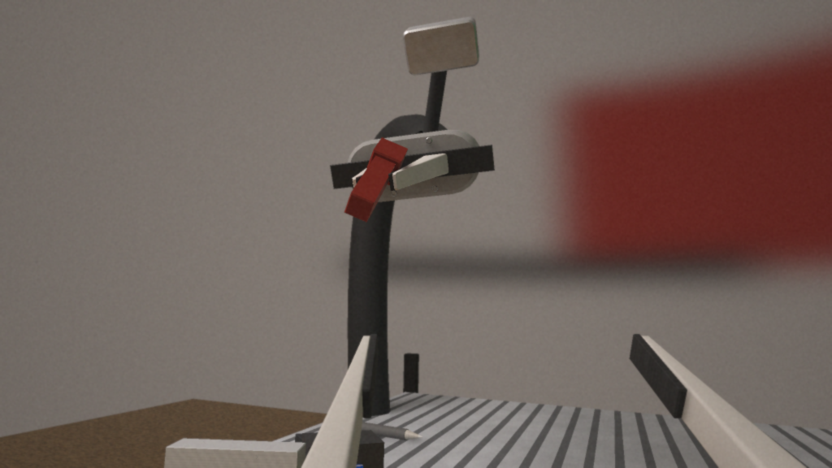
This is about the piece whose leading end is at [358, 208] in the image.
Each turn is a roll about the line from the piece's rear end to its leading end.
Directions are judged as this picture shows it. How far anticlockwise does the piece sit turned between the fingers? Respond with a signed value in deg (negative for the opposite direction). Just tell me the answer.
-30.9
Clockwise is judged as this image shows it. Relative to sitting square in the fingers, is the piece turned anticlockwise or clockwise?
clockwise
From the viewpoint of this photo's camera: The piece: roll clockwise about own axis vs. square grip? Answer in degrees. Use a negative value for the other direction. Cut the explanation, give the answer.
30.9
